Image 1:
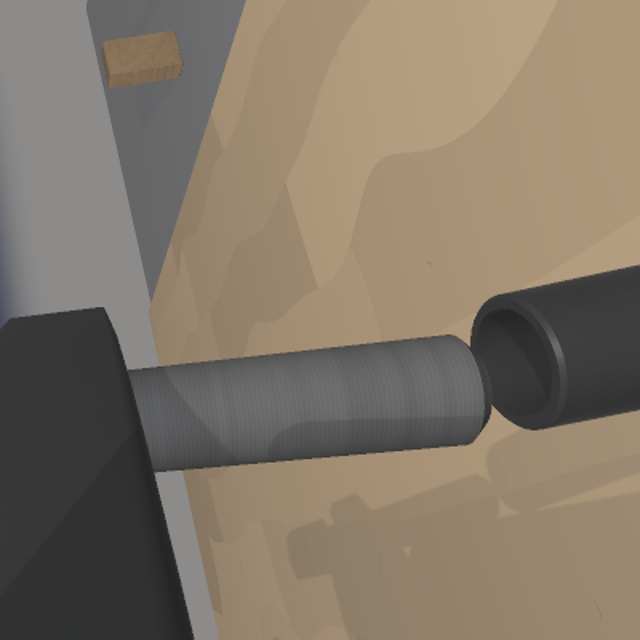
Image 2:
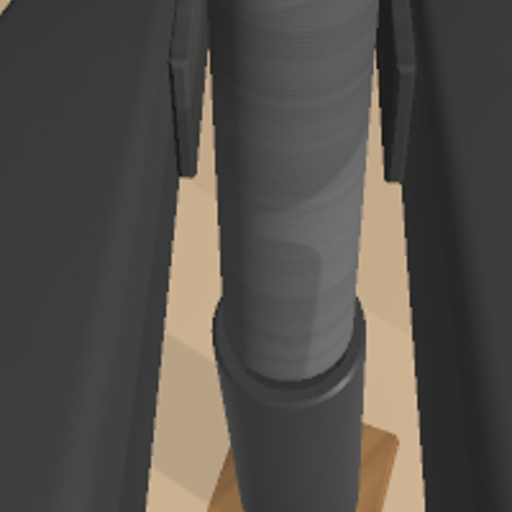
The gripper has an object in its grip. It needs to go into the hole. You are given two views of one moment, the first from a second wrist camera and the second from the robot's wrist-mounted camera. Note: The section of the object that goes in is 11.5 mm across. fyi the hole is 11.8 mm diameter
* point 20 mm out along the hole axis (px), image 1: (319, 402)

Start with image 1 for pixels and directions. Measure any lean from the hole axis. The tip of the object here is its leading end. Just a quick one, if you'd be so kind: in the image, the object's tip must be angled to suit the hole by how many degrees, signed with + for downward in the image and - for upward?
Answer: -6°

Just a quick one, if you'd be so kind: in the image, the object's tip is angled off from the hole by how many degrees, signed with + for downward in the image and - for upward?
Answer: +6°
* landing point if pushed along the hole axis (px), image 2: (289, 353)
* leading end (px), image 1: (469, 388)
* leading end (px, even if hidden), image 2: (287, 326)
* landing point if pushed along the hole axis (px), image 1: (527, 376)
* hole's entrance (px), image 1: (511, 362)
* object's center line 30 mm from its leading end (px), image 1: (174, 417)
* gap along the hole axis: 5.7 mm
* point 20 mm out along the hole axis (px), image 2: (281, 220)

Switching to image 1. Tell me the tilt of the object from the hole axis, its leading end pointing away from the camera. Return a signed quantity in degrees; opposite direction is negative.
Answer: -3

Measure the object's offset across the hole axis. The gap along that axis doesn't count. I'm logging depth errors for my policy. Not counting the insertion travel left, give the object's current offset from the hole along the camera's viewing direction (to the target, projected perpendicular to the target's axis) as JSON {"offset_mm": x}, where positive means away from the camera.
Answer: {"offset_mm": -1.9}

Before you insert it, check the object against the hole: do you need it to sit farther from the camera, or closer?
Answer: Farther
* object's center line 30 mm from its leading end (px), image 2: (291, 101)
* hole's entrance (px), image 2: (288, 326)

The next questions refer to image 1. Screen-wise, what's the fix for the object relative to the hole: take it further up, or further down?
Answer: Take it further up on the screen.

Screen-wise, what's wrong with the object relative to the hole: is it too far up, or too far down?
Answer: It's too far down on the screen.
